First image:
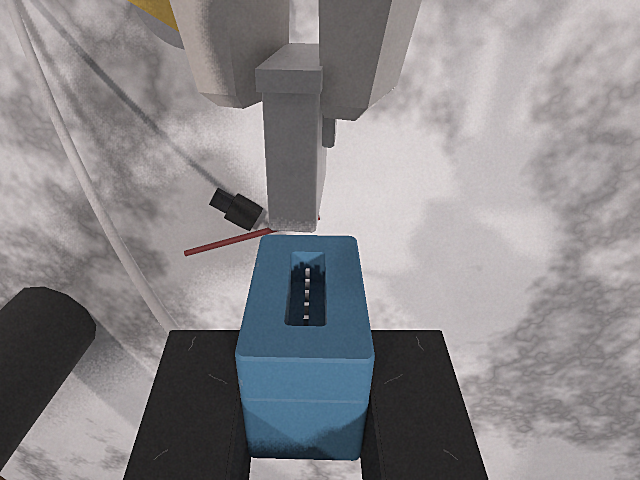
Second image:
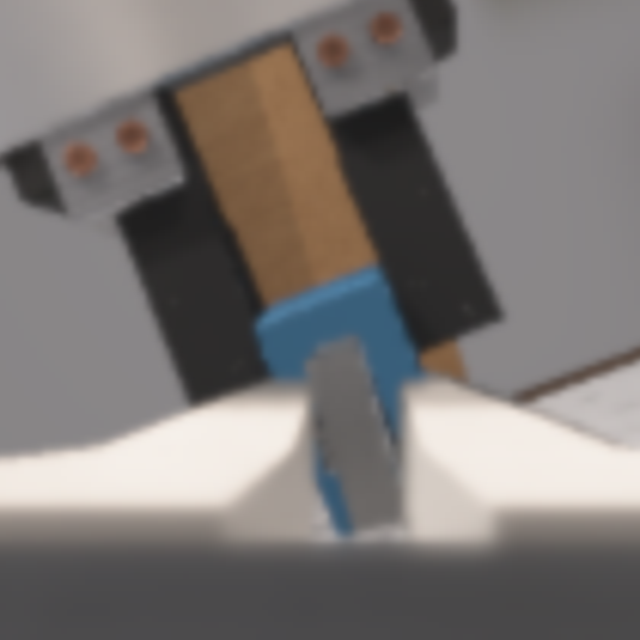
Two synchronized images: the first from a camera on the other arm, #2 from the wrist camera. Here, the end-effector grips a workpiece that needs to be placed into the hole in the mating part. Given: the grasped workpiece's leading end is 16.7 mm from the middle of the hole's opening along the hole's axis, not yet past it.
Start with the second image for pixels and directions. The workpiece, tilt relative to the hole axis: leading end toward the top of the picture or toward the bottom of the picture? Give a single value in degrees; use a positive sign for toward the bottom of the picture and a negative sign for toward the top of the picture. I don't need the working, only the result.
0

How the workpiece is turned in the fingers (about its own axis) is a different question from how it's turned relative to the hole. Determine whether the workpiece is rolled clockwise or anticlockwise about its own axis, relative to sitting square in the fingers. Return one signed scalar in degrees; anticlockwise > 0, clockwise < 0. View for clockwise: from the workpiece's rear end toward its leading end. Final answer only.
+17

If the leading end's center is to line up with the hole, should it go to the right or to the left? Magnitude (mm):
0.2 mm right

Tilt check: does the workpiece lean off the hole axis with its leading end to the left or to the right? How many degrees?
0 deg

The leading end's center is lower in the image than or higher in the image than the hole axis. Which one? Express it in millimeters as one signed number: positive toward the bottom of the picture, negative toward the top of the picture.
-2.6

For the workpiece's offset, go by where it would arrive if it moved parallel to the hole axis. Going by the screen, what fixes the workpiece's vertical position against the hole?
Bring it lower

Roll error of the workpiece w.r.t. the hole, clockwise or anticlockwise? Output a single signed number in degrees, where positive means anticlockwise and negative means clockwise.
-5

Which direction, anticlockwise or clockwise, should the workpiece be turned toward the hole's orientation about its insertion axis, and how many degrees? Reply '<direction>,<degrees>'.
anticlockwise,5

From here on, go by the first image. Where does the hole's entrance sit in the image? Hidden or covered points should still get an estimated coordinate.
(307, 284)

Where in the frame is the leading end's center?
(301, 198)

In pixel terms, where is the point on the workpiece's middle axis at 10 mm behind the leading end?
(301, 123)

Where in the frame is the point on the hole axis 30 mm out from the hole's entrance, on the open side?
(308, 90)

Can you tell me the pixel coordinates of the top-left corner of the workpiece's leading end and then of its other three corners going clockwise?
(290, 170), (326, 172), (315, 234), (268, 231)

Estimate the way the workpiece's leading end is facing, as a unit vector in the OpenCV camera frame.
[0.00, 0.84, 0.54]

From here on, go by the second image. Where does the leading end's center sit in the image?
(357, 411)

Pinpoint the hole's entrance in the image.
(360, 408)

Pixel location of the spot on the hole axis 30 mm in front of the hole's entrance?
(357, 456)

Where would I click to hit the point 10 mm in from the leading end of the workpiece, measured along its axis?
(356, 427)

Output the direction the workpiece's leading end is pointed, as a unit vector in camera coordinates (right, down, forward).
[0.01, 0.02, 1.00]

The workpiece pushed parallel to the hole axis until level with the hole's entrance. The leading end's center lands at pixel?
(358, 388)

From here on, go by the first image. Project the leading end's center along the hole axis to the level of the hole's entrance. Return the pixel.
(301, 294)
